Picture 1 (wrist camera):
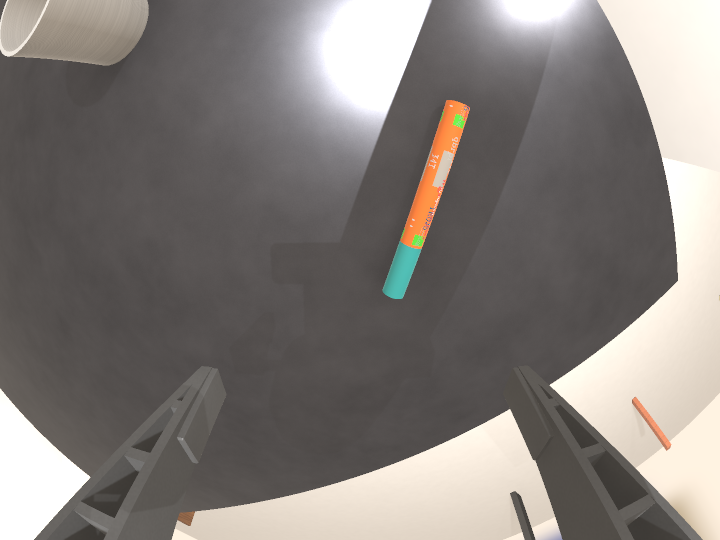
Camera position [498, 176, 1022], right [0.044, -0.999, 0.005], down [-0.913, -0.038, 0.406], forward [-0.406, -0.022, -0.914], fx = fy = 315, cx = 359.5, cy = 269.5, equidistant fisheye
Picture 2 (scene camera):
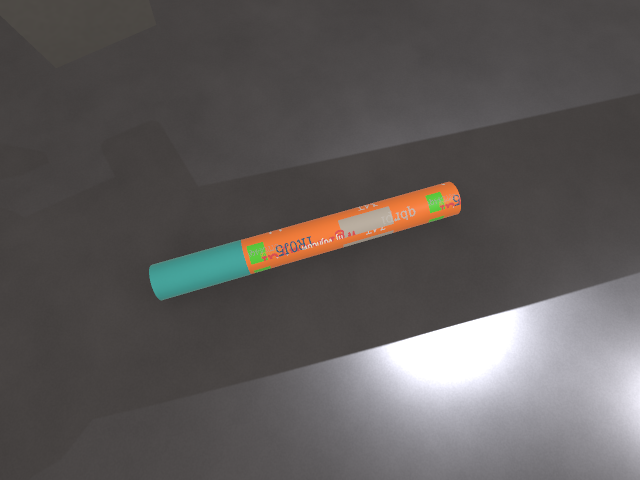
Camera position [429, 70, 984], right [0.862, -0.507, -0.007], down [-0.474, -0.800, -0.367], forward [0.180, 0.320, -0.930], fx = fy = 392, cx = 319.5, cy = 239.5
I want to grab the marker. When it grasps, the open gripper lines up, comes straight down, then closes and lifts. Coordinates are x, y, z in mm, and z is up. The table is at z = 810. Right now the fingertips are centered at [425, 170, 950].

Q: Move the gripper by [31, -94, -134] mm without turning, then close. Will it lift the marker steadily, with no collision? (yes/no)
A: no
